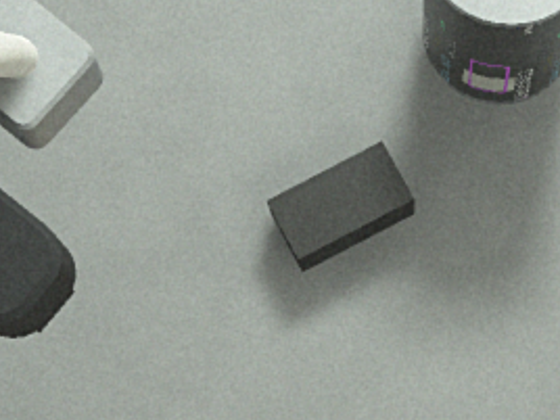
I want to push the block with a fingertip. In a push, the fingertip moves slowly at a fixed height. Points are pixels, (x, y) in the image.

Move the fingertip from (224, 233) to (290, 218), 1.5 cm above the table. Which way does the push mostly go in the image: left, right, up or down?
right

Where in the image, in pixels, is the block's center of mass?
(341, 207)

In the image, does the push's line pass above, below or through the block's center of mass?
Through it

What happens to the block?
It slides along with almost no turn.
